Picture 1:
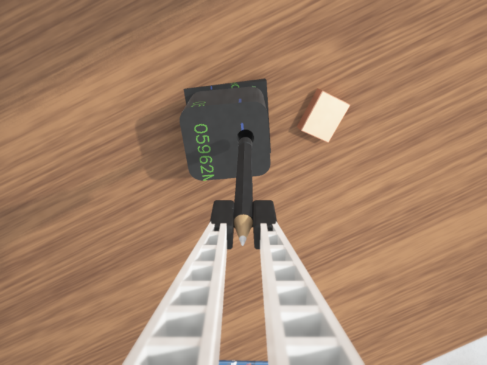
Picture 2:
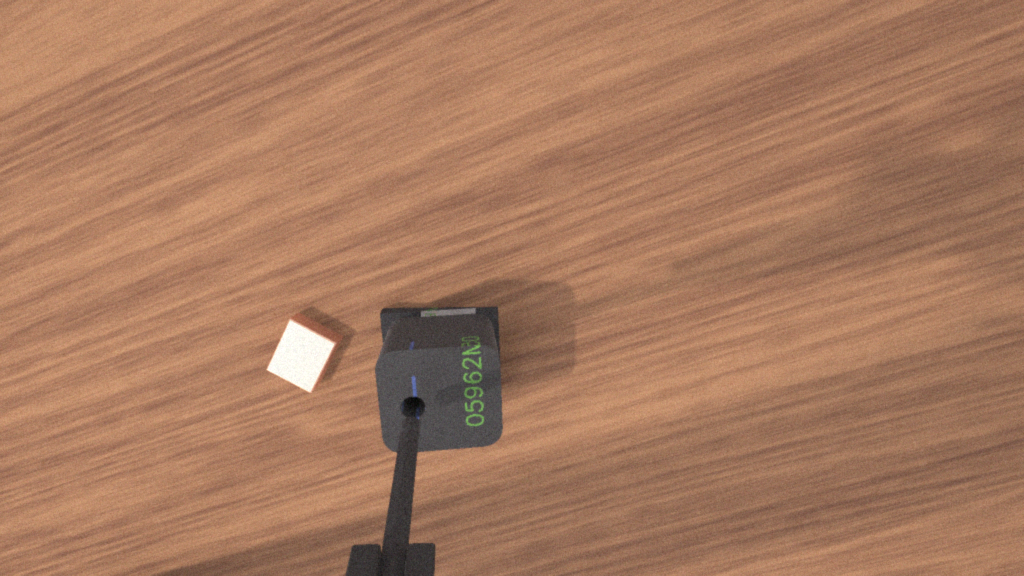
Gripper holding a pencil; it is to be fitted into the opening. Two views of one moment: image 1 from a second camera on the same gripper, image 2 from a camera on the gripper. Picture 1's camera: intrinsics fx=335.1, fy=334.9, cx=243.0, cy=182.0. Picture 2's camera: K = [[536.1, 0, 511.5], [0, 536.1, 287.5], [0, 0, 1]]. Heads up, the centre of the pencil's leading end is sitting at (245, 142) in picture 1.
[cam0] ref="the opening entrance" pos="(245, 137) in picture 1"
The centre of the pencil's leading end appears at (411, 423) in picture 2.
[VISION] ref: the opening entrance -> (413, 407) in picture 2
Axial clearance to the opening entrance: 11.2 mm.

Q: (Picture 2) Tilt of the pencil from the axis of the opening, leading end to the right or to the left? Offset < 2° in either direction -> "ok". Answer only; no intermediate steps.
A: ok

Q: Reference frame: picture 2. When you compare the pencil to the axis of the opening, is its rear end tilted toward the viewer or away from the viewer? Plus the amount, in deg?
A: Away, 1°

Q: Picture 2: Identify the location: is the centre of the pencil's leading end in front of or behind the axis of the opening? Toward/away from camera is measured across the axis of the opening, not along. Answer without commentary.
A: Behind

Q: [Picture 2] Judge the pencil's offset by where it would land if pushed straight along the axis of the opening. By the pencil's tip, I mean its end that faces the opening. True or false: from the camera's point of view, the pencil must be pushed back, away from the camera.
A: False
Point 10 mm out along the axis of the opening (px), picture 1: (245, 143)
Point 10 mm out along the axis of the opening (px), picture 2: (411, 419)
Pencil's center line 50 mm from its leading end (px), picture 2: (400, 509)
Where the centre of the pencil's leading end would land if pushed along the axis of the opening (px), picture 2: (413, 409)
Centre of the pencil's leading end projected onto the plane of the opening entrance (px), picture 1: (245, 136)
